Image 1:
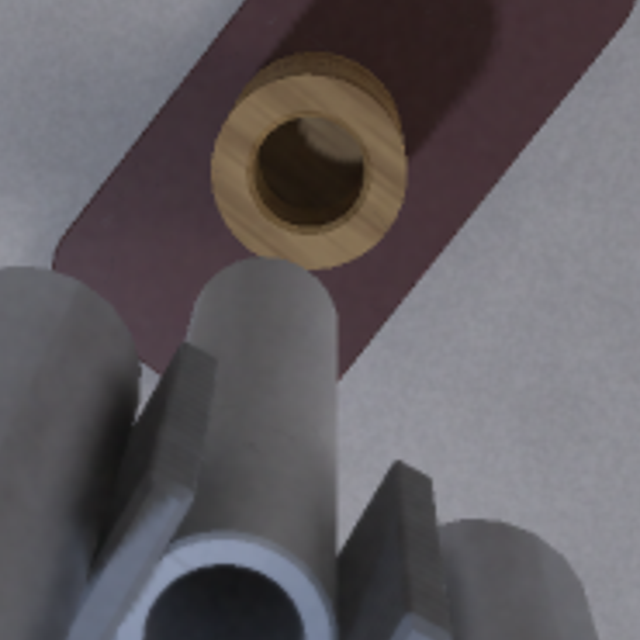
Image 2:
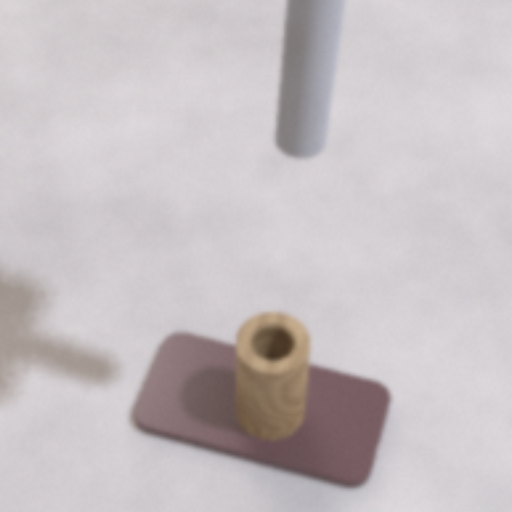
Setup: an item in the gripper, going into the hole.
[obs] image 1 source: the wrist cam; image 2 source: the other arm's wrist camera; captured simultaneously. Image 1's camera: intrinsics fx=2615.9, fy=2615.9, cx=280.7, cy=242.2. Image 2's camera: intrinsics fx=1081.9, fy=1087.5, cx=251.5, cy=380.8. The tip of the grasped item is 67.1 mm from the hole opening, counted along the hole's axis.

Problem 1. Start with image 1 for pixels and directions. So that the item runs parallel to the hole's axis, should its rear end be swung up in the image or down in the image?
Up
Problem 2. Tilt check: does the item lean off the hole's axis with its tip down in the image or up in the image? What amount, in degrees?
Up, 2.5°
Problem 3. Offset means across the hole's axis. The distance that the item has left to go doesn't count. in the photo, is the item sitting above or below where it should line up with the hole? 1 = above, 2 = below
2
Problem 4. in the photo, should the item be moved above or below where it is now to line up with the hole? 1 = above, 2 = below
1
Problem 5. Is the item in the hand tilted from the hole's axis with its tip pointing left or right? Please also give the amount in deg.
Left, 0.5°
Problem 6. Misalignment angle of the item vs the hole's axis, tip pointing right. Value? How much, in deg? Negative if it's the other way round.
-0.5
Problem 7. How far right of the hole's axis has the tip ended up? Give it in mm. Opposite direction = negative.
-1.8
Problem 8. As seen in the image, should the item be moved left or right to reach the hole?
Right
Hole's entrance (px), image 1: [309, 172]
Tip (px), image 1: [264, 329]
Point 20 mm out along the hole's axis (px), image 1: [304, 199]
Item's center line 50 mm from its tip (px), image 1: [236, 545]
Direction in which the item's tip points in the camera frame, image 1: [0.02, -0.18, 0.98]
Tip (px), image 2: [300, 140]
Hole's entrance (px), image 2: [273, 341]
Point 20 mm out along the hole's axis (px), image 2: [275, 290]
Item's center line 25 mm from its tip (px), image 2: [312, 31]
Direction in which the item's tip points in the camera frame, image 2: [-0.05, 0.57, 0.82]
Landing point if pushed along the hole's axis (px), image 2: [287, 343]
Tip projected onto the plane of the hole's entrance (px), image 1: [290, 205]
